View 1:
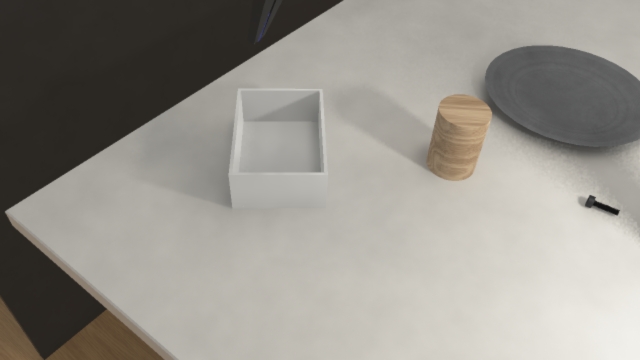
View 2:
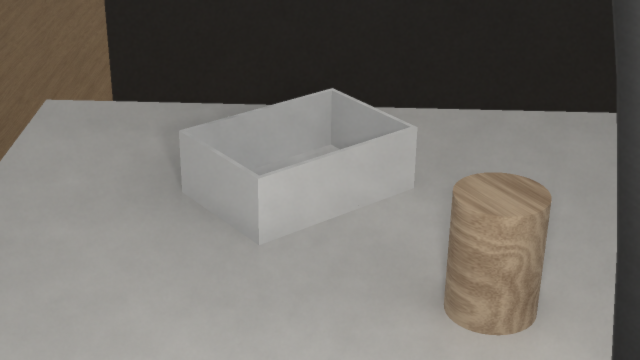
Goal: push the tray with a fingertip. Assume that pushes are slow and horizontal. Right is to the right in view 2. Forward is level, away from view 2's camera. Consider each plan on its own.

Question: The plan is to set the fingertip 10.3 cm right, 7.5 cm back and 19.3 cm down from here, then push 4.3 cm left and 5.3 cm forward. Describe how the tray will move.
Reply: It slides along with almost no turn.

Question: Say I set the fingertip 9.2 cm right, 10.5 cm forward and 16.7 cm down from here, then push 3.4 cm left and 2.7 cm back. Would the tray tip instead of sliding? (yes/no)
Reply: no

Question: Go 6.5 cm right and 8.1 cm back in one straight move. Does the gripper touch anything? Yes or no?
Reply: No

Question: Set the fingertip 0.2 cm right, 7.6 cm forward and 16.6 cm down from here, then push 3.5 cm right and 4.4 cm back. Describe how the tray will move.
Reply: It slides, and turns clockwise by about 20° (seen from above).

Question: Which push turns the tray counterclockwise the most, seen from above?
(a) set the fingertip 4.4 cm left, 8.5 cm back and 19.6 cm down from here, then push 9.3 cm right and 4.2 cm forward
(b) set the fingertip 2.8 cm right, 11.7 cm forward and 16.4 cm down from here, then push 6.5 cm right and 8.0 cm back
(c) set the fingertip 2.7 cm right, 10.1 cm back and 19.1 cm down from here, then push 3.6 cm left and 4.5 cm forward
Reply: (a)

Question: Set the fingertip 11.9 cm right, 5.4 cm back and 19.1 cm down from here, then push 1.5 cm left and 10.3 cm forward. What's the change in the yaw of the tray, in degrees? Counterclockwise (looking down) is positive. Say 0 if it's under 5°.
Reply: 31

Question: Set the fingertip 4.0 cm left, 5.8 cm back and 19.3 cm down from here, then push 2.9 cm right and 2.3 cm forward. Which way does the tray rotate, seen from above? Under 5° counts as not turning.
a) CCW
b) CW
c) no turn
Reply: c

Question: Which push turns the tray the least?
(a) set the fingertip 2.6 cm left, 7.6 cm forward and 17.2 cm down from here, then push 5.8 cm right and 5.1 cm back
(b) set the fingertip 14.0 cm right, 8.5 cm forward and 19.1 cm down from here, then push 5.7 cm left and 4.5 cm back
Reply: (b)
